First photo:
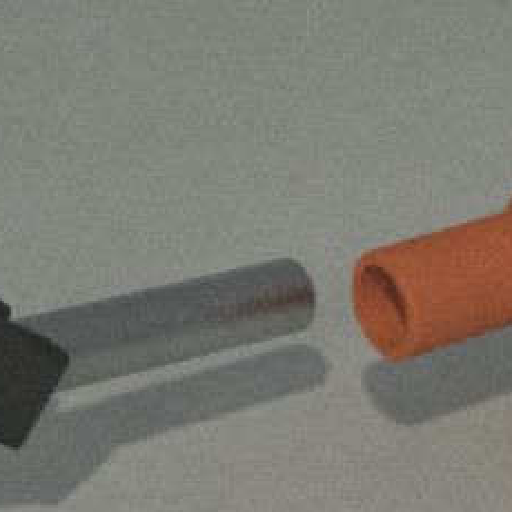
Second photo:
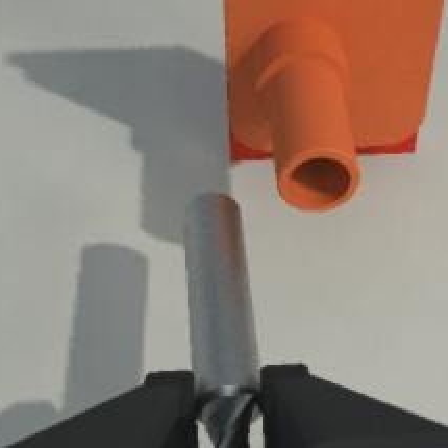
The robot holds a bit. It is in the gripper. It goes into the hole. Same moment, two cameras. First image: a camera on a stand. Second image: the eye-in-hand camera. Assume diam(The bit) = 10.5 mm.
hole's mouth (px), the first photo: (381, 306)
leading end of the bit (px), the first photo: (299, 292)
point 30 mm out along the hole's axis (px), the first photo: (181, 368)
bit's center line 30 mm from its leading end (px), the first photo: (109, 338)
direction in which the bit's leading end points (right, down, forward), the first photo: [0.81, -0.19, 0.55]
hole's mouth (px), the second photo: (319, 182)
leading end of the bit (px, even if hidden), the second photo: (211, 211)
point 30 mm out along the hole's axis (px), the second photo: (340, 309)
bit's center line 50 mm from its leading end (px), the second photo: (232, 434)
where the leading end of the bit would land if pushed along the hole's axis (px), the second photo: (211, 210)
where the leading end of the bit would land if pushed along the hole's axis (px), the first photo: (302, 292)
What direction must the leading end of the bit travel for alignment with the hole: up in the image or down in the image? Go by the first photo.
down
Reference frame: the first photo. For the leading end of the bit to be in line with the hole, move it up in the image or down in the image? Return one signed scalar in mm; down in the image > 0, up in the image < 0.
5
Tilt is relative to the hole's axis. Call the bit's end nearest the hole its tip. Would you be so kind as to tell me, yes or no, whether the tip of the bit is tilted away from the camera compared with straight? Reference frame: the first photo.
Yes
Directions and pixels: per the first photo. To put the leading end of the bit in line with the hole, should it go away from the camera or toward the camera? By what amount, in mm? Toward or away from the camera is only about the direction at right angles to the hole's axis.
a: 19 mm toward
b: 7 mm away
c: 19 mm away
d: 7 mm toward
a
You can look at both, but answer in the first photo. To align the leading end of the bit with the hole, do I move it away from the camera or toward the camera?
toward
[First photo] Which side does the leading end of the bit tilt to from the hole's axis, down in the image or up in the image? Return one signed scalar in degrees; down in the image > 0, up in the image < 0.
2.6
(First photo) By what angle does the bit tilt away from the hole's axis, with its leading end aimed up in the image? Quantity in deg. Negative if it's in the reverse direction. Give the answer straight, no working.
-2.6
